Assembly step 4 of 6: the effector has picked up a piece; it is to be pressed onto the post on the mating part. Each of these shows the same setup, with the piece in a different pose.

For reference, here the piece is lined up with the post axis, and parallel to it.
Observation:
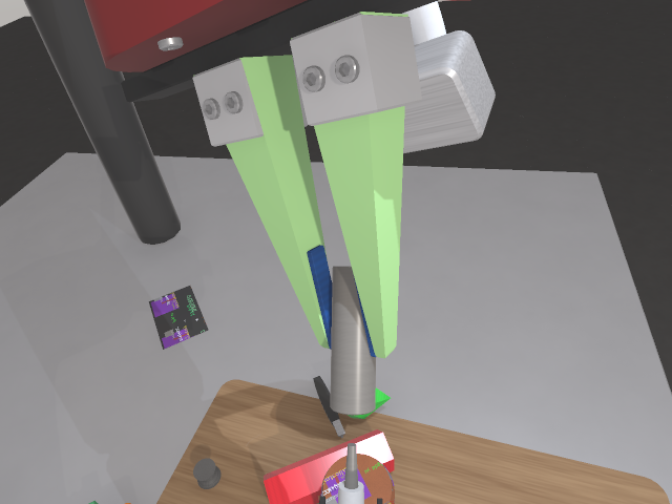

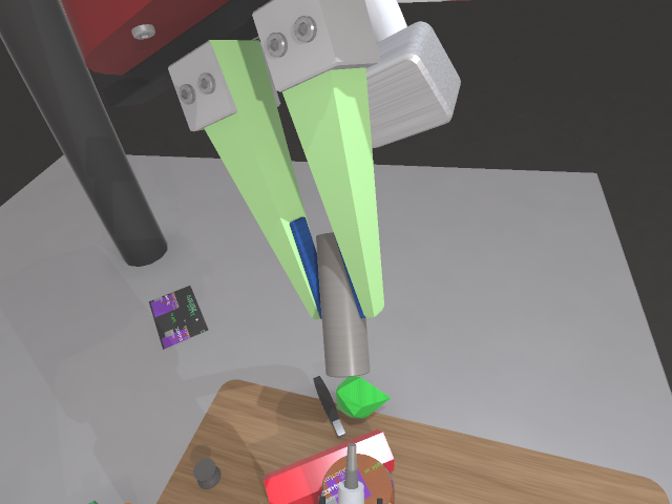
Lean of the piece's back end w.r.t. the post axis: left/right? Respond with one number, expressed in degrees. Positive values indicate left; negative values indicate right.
5.5
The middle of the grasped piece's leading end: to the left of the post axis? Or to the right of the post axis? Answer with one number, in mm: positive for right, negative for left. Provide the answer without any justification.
-1.3
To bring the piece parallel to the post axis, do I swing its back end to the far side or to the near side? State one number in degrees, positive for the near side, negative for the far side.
4.4
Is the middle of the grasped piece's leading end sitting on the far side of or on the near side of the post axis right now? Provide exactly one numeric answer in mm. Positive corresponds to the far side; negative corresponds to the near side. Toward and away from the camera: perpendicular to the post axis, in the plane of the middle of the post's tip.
1.1
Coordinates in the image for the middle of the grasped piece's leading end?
[348, 373]

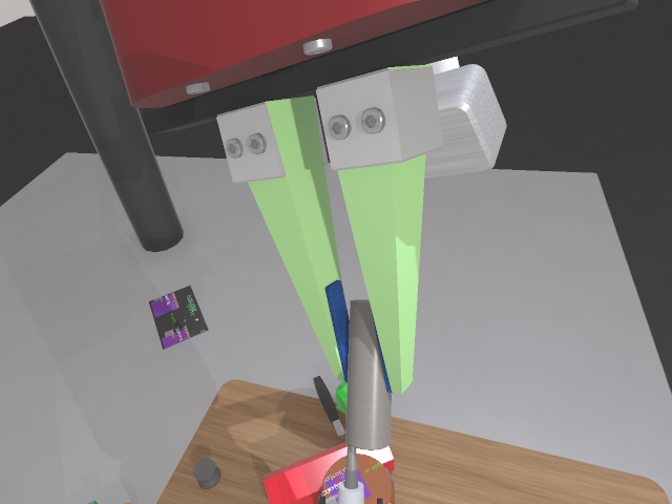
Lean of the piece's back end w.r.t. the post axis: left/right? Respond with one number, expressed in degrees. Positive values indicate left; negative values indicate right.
-0.9
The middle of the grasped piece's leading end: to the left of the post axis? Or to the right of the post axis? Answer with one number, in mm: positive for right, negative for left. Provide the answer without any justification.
4.1
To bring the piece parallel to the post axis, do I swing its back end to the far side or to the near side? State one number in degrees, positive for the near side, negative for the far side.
1.6
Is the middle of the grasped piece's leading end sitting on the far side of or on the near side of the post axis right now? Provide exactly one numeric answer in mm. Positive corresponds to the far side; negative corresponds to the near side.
1.3
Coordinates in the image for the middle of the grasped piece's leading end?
[367, 442]

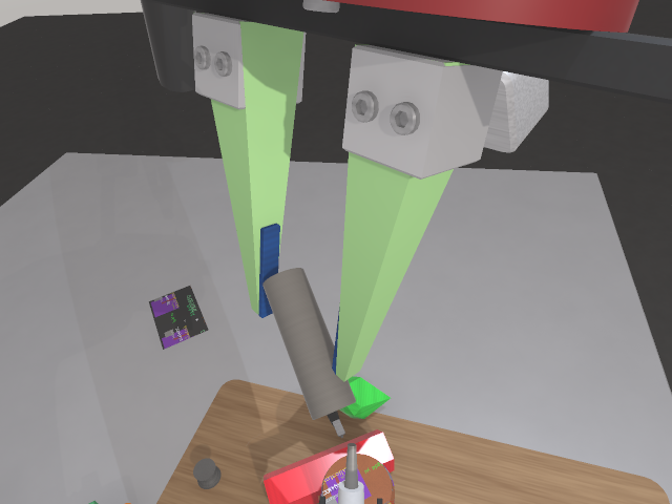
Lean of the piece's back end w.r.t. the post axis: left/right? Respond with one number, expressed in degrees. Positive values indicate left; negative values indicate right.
23.4
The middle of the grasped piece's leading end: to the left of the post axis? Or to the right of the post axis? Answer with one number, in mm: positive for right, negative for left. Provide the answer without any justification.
-4.5
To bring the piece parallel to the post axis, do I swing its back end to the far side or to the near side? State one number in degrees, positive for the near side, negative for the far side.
16.9
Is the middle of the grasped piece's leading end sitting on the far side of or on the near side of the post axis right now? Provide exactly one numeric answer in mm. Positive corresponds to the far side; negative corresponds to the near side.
-6.1
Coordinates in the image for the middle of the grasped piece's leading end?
[334, 411]

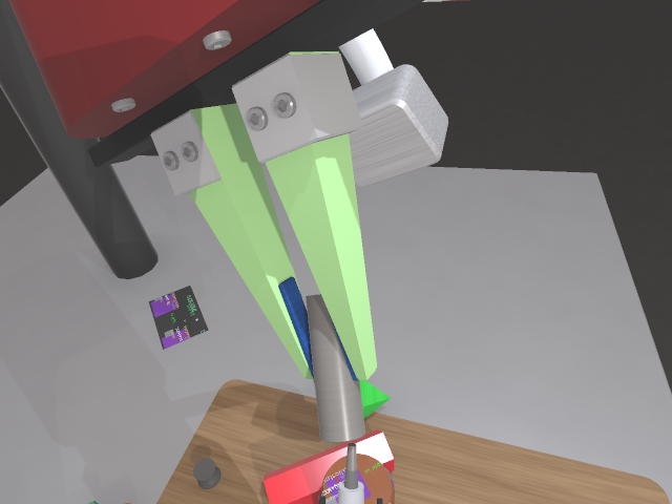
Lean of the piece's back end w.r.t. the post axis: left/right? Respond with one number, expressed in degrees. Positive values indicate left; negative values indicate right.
7.5
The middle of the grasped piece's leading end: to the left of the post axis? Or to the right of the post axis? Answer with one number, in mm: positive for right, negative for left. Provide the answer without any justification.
-2.4
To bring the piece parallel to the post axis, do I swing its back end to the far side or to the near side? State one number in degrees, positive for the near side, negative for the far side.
5.5
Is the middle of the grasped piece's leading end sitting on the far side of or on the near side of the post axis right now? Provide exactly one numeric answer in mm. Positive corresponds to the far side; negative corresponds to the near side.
-1.0
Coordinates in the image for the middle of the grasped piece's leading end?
[342, 436]

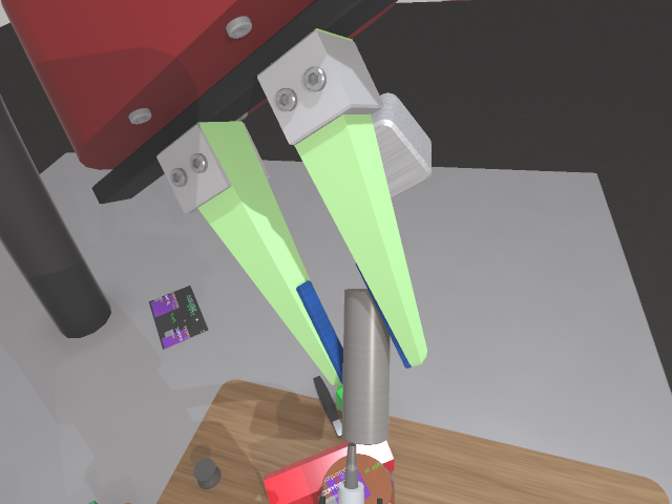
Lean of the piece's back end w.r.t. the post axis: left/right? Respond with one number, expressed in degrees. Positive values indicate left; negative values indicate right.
0.0
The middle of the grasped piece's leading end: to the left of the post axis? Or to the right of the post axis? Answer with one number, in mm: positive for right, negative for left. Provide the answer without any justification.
3.3
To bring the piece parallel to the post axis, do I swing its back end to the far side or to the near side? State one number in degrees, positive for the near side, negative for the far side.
0.0
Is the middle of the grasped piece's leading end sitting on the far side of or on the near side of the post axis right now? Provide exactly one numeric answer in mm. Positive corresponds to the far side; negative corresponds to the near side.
-3.6
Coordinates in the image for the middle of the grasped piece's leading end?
[365, 436]

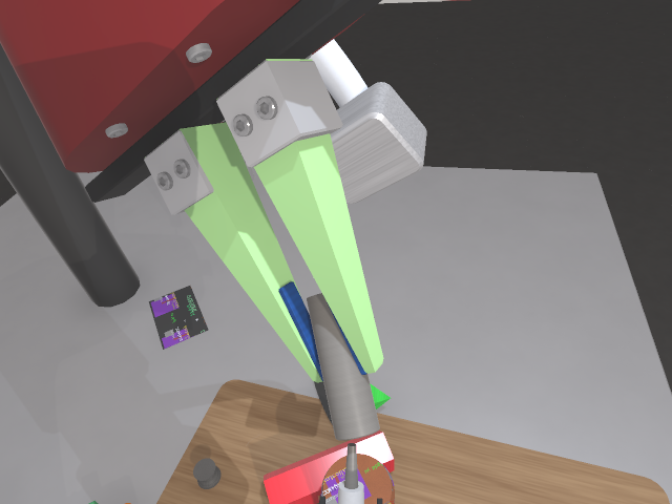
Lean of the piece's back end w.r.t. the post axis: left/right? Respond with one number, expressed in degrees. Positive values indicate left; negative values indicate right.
14.0
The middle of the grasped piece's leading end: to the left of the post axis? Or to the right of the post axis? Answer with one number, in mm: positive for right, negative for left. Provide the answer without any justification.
1.5
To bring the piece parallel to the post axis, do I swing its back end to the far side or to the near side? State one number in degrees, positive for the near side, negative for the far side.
10.8
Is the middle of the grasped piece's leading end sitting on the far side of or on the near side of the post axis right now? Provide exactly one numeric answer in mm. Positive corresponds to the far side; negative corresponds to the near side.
-1.7
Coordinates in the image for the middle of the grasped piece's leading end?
[357, 434]

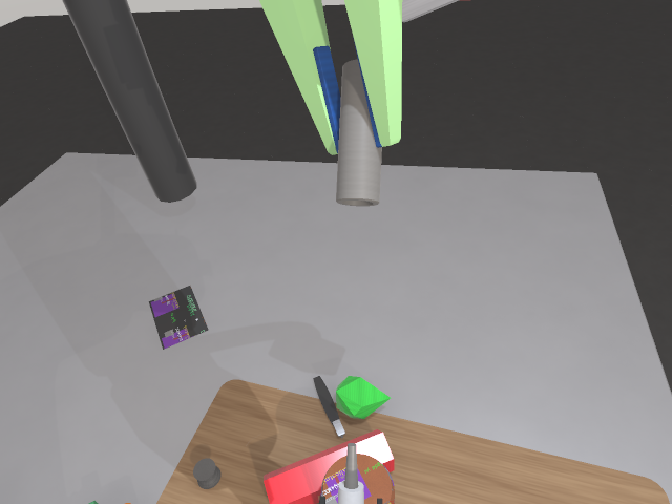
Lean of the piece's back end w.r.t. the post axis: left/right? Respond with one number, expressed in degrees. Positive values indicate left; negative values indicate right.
-1.7
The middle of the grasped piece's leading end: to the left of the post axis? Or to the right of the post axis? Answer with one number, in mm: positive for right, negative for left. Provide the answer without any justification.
0.4
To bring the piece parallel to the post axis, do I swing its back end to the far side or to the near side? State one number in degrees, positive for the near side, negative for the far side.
2.4
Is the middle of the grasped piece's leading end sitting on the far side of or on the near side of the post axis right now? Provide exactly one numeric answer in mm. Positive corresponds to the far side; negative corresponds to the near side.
3.3
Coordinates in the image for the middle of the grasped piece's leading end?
[357, 203]
